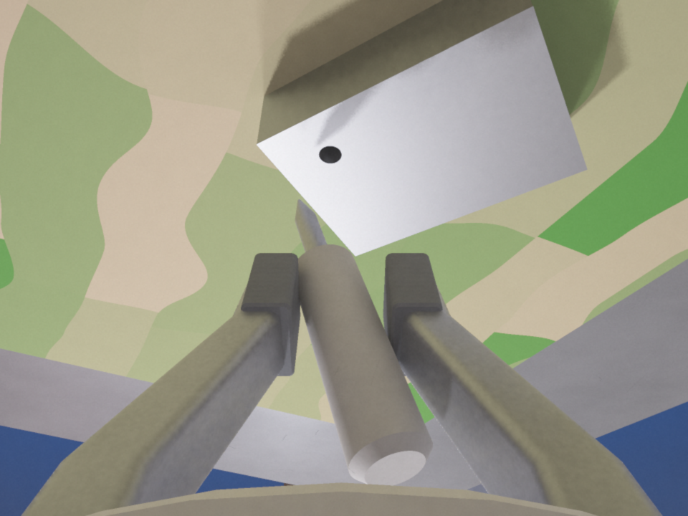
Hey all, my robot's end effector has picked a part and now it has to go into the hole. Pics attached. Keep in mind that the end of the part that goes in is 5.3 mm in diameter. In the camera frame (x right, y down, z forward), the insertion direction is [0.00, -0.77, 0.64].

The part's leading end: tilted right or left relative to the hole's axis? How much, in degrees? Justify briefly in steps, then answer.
Leading end at (299, 200)
50 mm back along its center line: (352, 350)
If it were straight, that would be at (286, 380)
The difference has a component of 63.8 px right
At about 5.23 px/mm, that's 63.8 / 5.23 = 12.2 mm
Its tail end leans asin(12.2 / 50) = 14° that way, so its leading end points left
Answer: left, 14 degrees
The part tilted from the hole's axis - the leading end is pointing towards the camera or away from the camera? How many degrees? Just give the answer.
away, 10 degrees
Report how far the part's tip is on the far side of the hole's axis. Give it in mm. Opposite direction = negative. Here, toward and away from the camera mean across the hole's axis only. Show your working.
Leading end at (299, 200), hole at (330, 154)
Gap along the axis ≈ 10.5 mm
Pushed straight in, it lands at (301, 172)
Its miss has a component of 19.2 px away from the camera
Scale that way ≈ 2.95 px/mm
Offset = 19.2 / 2.95 = 6.5 mm
Answer: 6.5
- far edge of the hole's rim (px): (329, 163)
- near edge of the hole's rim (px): (330, 145)
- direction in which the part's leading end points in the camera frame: [-0.26, -0.64, 0.73]
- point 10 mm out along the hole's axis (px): (329, 181)
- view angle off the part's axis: 36 degrees
